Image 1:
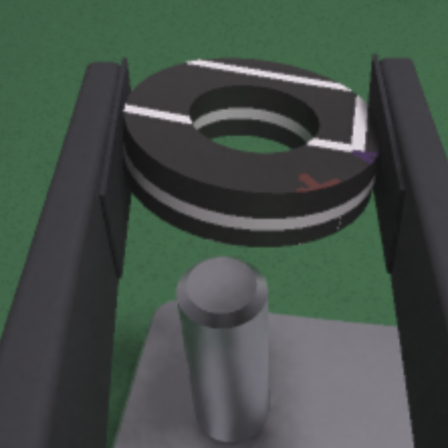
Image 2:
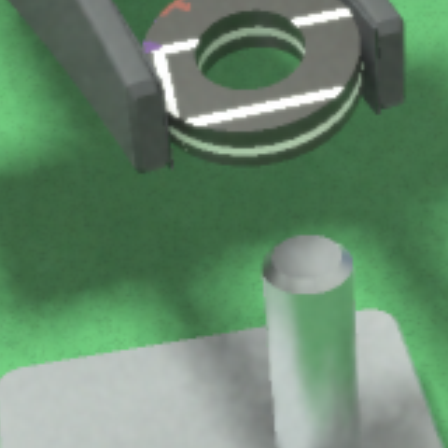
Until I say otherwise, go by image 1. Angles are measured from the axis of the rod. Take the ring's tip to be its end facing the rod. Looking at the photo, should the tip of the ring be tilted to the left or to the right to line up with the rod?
To the right.
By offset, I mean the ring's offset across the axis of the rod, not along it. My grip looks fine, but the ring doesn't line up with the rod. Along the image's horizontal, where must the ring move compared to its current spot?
To the left of it.
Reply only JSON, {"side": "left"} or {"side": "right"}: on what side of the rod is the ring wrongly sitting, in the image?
{"side": "right"}
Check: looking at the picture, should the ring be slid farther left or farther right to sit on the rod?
Farther left
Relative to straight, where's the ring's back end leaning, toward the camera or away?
It's leaning away from the camera.
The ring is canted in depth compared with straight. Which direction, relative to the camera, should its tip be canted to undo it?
Away from the camera
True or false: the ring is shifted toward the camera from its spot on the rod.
True
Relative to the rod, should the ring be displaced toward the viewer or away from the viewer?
Away from the viewer
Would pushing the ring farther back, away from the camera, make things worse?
No
